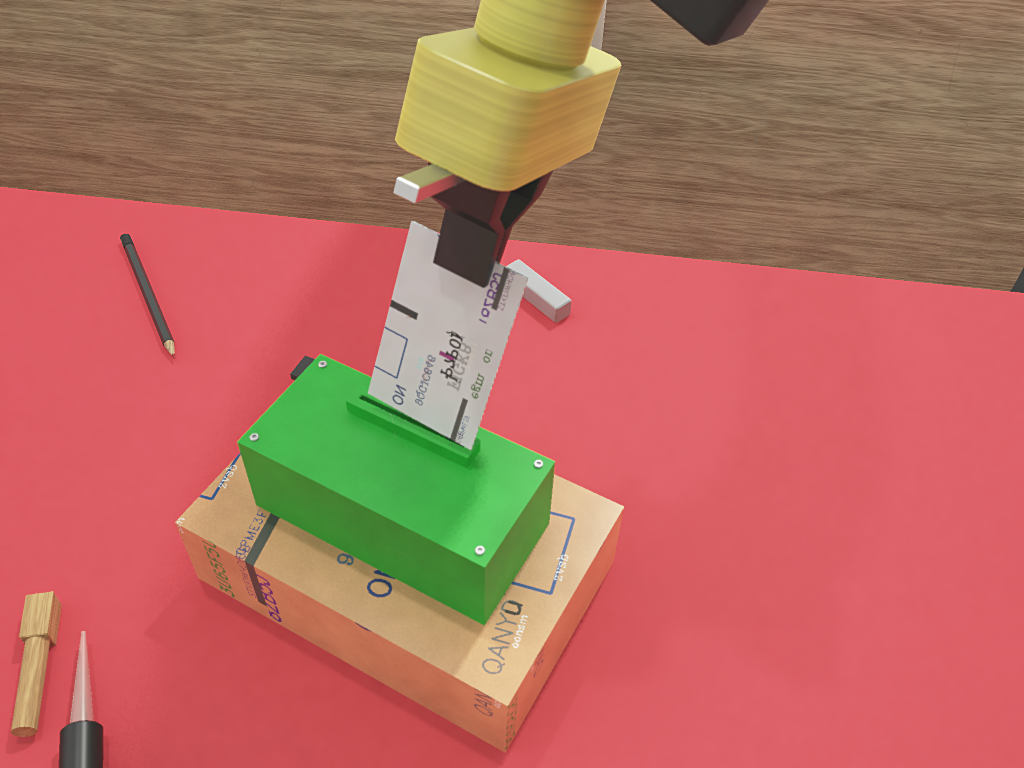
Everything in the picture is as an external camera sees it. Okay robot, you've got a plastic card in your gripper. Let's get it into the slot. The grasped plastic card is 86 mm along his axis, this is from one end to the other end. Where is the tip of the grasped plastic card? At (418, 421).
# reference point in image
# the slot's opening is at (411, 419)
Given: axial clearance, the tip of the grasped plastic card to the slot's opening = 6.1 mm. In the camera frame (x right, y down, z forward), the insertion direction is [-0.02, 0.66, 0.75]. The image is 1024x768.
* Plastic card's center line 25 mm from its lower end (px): (432, 374)
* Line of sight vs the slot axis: 39.1°
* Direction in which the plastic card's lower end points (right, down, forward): [-0.28, 0.81, 0.52]
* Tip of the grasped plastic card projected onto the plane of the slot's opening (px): (419, 429)
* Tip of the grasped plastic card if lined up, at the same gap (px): (411, 411)
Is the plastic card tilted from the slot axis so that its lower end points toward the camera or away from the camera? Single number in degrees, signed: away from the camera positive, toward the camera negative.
-14.3
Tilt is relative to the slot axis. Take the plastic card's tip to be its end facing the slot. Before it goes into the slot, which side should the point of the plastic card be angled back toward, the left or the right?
It should be angled back toward the right.
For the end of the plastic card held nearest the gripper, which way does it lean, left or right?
right
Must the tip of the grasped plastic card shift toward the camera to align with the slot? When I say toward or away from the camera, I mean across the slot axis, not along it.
No
